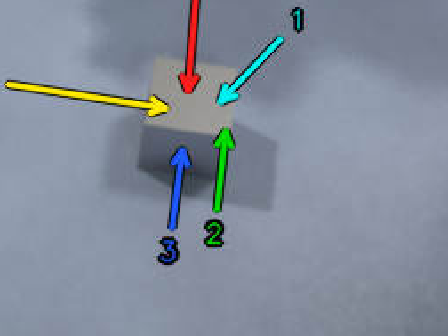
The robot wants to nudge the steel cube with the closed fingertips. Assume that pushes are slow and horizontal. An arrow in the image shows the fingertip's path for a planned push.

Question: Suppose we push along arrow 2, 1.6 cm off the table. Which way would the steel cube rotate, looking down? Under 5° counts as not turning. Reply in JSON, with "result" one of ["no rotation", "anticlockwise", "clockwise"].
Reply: {"result": "anticlockwise"}
